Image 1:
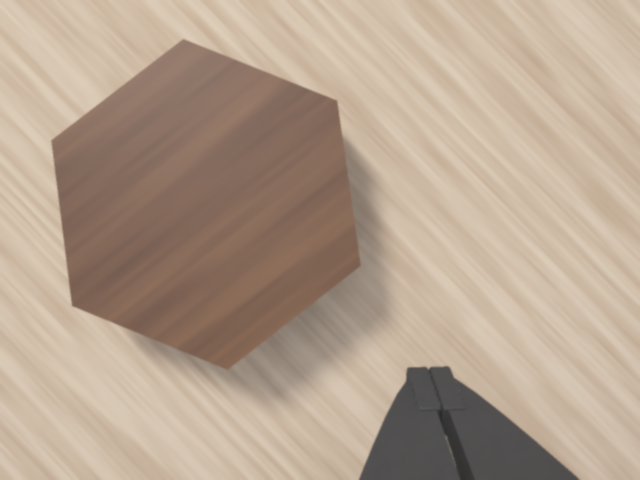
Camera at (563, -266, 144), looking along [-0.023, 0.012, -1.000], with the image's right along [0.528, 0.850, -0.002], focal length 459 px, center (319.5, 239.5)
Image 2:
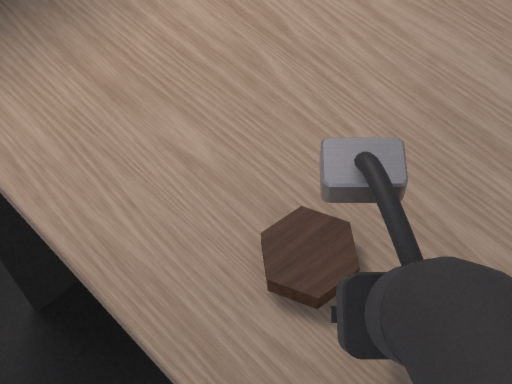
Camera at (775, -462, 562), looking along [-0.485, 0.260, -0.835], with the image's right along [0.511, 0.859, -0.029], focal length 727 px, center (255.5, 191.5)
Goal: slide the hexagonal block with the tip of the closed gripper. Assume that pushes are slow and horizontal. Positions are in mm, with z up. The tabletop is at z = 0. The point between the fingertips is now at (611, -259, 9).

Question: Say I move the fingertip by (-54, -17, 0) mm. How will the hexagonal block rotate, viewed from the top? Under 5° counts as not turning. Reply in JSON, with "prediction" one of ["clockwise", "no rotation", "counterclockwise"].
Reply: {"prediction": "no rotation"}
